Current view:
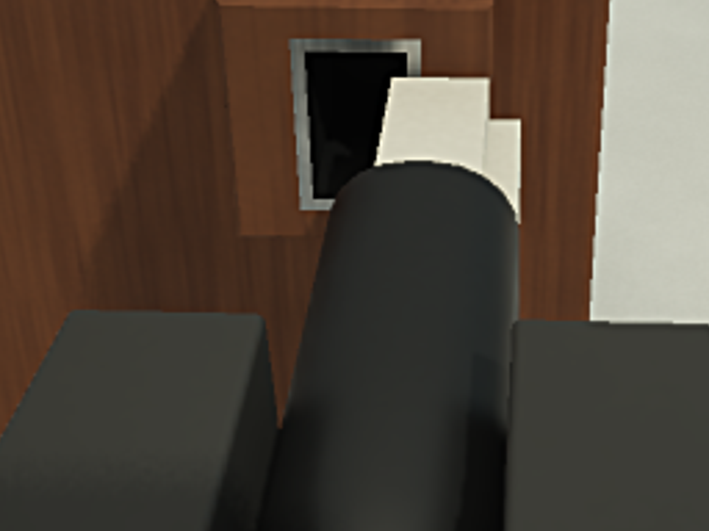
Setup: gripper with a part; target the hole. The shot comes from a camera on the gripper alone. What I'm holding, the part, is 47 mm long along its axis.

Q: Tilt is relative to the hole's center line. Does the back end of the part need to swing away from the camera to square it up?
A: No
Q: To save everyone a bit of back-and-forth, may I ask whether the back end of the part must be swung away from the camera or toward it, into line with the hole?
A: Toward
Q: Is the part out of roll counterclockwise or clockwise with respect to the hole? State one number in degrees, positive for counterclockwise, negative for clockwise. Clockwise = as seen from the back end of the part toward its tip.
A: 1.2
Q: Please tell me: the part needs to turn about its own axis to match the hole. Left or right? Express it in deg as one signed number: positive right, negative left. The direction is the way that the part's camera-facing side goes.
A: 1.2
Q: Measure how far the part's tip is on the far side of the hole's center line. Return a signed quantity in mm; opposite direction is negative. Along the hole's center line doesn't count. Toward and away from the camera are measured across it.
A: 0.3
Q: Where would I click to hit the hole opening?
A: (358, 128)
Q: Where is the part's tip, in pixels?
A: (442, 147)
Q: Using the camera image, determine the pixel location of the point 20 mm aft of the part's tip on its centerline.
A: (420, 332)
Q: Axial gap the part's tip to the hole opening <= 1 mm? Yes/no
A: yes
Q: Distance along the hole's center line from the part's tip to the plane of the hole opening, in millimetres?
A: 0.5 mm
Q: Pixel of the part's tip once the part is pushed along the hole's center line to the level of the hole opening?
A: (442, 143)
